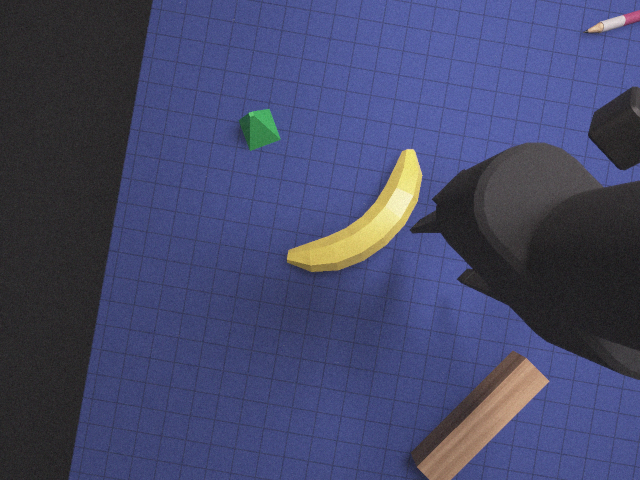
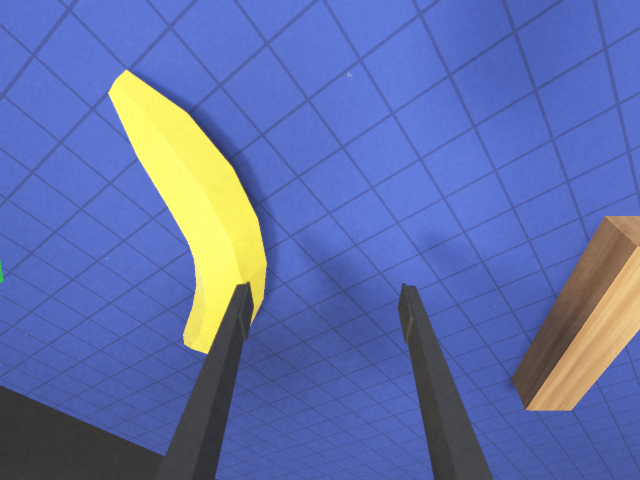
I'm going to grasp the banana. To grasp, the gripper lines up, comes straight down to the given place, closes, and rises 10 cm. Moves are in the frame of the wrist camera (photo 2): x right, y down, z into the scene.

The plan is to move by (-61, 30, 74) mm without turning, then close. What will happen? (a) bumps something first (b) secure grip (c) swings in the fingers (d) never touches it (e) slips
e

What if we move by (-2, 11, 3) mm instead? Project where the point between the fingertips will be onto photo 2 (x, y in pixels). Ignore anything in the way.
(319, 324)

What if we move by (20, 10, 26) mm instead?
(372, 308)

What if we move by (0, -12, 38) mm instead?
(324, 256)

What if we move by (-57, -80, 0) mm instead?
(159, 62)
